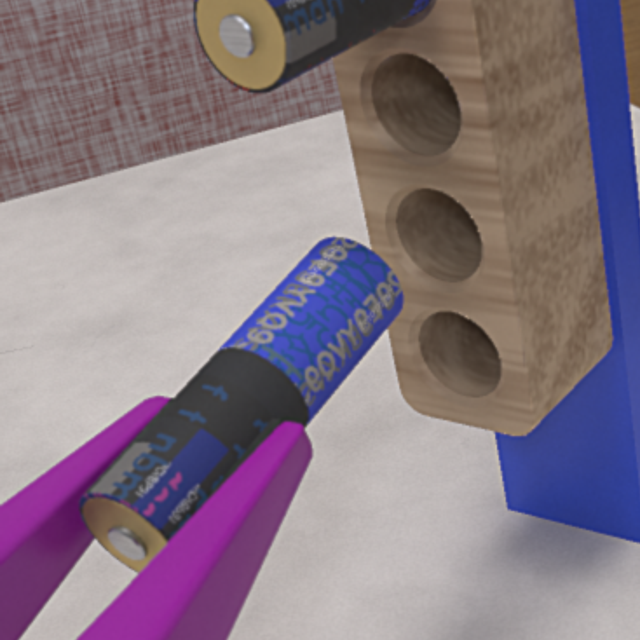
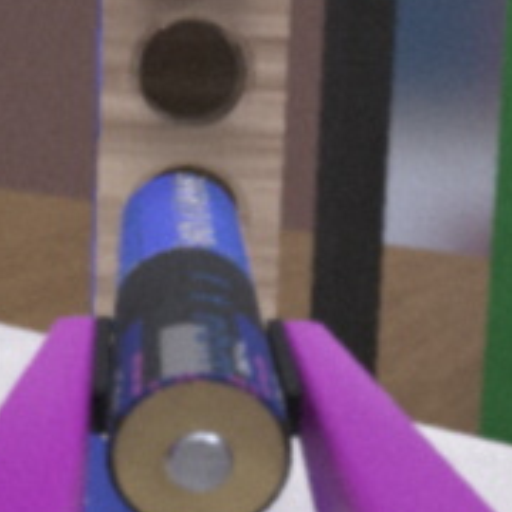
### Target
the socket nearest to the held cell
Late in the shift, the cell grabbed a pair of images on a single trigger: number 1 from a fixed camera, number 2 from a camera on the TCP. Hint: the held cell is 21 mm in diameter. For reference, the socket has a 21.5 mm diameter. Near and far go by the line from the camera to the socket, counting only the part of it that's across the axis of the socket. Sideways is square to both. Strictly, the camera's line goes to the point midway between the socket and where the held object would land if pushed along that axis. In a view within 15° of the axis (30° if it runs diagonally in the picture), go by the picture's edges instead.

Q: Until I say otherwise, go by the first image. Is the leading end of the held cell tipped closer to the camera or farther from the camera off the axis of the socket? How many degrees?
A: 5 degrees closer

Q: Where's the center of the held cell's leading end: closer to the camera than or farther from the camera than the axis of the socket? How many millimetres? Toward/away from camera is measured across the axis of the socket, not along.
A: 0.4 mm farther

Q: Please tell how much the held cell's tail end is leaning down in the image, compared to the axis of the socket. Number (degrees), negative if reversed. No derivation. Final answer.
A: 10

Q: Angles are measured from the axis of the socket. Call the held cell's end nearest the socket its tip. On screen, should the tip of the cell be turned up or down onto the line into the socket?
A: down
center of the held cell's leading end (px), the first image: (358, 278)
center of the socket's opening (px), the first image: (434, 239)
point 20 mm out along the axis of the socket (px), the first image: (377, 283)
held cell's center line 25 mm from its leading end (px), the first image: (285, 362)
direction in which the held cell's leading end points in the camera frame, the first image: [0.44, -0.63, 0.63]
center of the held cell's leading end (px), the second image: (178, 230)
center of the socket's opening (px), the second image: (187, 220)
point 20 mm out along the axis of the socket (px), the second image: (189, 239)
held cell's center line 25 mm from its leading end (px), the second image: (184, 290)
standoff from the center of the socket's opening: 22.9 mm
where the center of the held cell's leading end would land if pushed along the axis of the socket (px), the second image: (177, 209)
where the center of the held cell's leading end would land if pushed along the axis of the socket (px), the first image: (424, 229)

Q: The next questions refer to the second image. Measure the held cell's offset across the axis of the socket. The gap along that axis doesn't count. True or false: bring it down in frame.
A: True

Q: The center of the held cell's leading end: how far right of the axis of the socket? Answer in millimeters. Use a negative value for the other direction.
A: -2.0
